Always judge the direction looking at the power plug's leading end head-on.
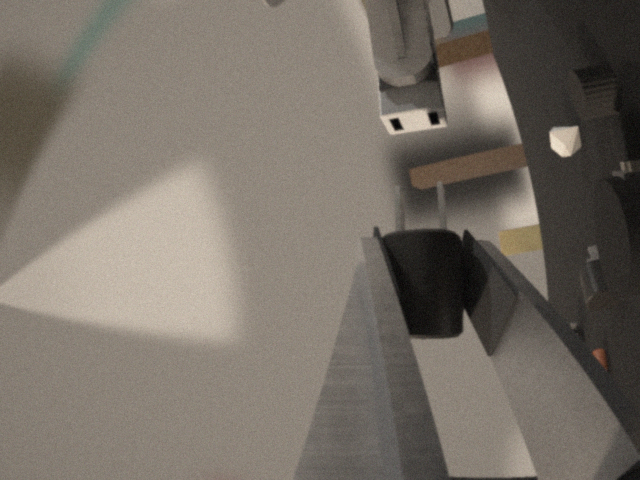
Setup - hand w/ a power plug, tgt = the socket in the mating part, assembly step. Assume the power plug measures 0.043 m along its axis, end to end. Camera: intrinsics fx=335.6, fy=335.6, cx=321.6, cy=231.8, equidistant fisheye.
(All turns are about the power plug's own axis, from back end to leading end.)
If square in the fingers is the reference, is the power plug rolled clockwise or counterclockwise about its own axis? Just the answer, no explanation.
Clockwise
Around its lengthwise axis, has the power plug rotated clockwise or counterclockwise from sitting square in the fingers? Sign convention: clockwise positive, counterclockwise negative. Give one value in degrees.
27
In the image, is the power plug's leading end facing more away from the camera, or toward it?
Away
